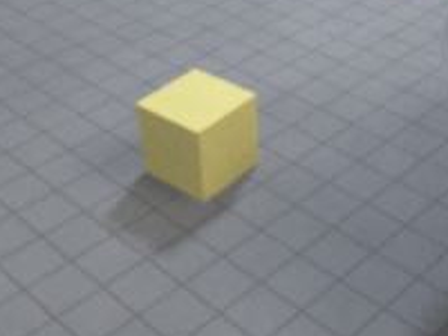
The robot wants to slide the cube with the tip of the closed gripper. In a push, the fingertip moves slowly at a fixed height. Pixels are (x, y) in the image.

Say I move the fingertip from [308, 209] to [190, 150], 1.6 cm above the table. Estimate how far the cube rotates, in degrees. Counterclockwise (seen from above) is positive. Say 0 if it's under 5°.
-33
